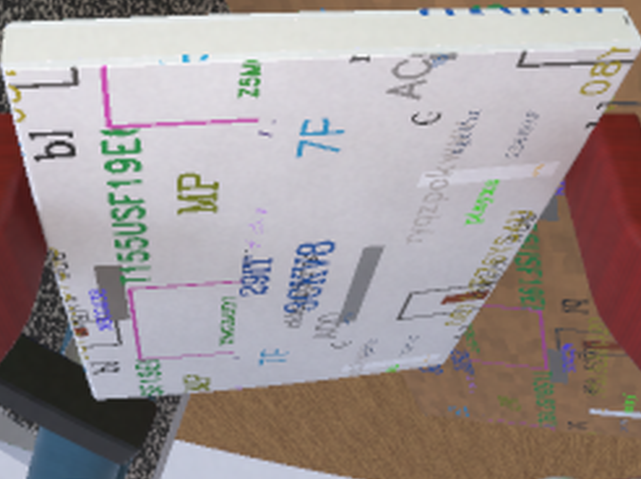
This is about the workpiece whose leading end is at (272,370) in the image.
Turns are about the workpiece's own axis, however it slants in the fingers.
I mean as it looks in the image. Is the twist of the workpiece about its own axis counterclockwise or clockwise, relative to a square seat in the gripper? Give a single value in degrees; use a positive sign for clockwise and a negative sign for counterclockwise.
-9
